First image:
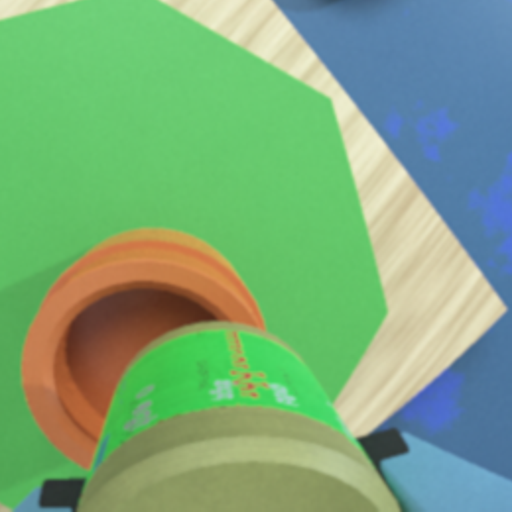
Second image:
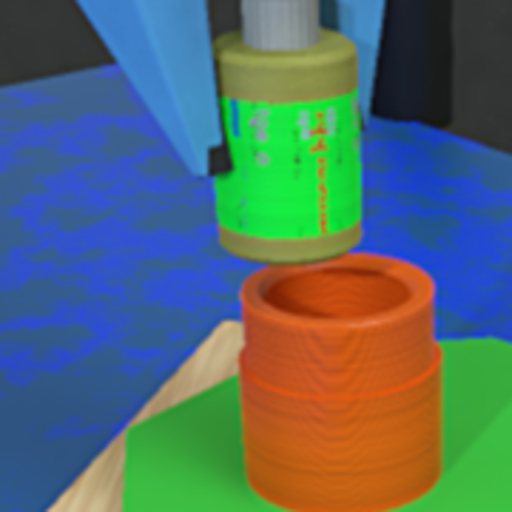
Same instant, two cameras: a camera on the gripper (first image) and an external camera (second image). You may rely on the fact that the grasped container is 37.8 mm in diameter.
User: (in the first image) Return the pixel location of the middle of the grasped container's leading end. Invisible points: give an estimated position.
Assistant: [215, 412]
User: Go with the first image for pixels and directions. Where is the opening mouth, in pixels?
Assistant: [146, 379]
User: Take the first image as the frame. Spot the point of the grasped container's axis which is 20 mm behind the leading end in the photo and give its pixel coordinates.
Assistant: [222, 458]
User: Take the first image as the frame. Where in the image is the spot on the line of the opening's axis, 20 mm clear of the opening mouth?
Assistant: [141, 414]
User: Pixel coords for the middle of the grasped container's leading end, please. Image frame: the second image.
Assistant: [291, 243]
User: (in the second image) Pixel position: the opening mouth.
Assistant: [337, 287]
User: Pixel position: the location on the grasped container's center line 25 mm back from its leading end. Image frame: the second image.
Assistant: [286, 152]
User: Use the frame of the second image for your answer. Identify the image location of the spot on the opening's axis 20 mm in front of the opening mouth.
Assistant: [335, 218]
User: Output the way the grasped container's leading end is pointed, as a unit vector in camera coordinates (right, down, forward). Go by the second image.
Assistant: [-0.02, 0.89, 0.46]
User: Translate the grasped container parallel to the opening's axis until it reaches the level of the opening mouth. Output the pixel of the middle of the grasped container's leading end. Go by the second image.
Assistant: [293, 297]
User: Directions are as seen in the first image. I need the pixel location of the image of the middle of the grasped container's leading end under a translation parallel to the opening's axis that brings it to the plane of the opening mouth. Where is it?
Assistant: [210, 386]
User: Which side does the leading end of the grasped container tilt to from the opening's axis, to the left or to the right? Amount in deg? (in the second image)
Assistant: 0°
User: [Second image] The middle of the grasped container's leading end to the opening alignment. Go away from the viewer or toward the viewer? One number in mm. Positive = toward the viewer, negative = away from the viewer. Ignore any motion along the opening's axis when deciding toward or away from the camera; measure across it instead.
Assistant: -6.0
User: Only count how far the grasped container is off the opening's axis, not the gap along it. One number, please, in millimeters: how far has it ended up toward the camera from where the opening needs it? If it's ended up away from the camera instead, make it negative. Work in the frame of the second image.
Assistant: +6.0 mm
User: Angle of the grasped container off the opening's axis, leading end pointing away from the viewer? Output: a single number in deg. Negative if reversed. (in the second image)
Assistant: -1
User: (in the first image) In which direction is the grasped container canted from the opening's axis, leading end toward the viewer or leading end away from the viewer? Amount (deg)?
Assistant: 1° toward
